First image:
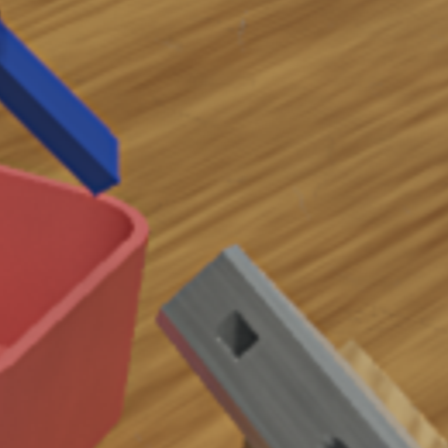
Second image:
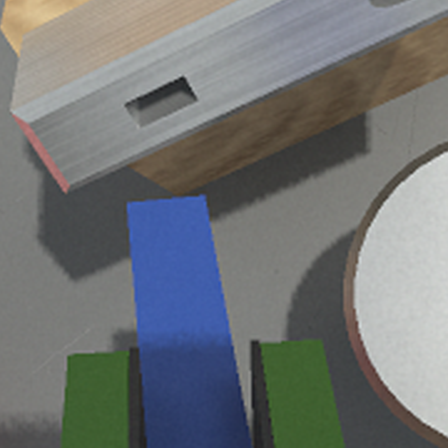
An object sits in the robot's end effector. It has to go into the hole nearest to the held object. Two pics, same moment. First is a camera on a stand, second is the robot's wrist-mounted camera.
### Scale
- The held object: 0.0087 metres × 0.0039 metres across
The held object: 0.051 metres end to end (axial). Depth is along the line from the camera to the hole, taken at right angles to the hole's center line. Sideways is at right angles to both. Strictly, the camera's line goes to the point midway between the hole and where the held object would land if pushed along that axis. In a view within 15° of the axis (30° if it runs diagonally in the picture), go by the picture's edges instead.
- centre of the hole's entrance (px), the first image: (235, 334)
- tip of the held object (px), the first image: (107, 168)
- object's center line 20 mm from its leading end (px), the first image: (12, 72)
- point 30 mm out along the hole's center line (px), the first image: (98, 191)
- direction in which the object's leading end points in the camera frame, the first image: [0.63, 0.65, 0.42]
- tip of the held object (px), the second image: (166, 213)
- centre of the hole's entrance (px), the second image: (161, 102)
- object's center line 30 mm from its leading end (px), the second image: (191, 393)
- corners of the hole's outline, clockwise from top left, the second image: (123, 104), (184, 75), (198, 101), (138, 129)
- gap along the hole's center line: 32.4 mm
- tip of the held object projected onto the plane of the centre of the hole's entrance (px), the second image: (159, 81)
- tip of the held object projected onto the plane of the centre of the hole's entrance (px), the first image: (255, 323)
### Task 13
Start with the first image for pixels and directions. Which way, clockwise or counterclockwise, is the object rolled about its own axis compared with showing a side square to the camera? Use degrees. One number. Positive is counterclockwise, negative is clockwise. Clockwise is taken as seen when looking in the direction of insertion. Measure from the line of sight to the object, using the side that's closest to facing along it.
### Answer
-26.4
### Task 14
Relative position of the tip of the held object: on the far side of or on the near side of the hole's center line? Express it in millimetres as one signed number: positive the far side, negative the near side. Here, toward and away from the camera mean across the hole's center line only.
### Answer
-1.4
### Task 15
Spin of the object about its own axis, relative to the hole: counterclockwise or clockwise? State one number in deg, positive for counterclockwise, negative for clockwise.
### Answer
-23.7
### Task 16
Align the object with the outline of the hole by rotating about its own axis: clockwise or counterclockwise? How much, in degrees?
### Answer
counterclockwise, 23.7°
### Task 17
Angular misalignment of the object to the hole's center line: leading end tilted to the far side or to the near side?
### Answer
far side
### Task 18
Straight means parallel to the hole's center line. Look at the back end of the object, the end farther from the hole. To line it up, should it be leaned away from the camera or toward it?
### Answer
Away
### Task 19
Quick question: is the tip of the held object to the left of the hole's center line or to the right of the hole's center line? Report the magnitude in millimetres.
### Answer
right, 2.9 mm
